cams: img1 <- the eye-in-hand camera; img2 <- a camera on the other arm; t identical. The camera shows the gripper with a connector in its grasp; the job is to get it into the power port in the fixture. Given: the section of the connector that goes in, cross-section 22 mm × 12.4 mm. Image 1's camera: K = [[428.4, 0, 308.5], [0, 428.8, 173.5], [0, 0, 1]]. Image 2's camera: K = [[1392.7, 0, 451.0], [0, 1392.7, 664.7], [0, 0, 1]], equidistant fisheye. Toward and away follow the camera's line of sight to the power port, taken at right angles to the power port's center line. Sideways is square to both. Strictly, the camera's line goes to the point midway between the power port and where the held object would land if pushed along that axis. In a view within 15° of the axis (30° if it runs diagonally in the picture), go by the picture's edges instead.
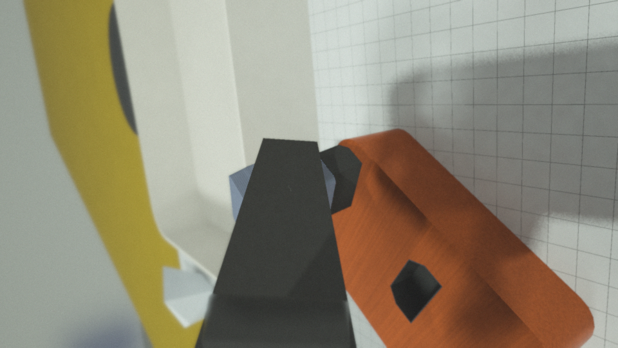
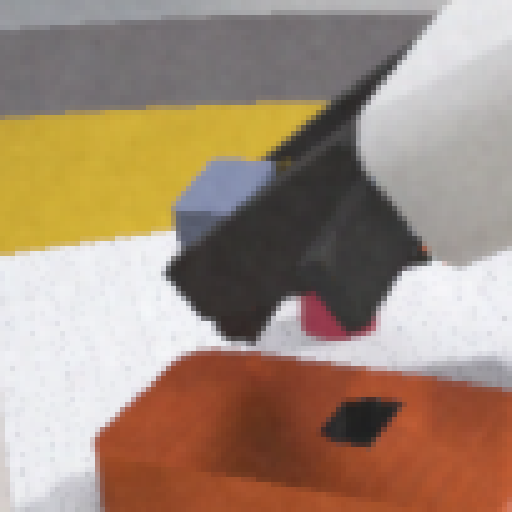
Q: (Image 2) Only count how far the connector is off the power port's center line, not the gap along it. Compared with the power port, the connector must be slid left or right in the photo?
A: Right
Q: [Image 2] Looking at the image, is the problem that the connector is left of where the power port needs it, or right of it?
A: It's left of it.
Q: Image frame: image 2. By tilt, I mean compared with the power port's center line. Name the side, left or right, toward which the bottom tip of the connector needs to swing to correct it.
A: left
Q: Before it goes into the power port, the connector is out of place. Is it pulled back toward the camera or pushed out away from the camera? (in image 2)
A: Pushed out
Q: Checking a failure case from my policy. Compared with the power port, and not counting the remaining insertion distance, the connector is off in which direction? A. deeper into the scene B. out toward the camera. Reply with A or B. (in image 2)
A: A
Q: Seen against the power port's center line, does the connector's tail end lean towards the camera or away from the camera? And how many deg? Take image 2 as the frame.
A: towards, 12°
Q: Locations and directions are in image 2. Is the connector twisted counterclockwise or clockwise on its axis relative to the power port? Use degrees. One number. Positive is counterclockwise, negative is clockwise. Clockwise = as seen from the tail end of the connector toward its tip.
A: -1
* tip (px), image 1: [346, 172]
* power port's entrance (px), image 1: [412, 289]
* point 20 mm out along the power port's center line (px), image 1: [368, 312]
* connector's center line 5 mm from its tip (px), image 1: [333, 178]
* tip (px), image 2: [250, 316]
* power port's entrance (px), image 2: [359, 419]
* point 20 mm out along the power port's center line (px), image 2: [358, 338]
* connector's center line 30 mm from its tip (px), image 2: [228, 212]
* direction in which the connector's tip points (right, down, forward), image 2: [0.07, 0.63, 0.77]
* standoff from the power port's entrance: 0.0109 m
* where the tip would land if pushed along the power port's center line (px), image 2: [252, 356]
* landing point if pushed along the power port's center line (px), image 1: [370, 166]
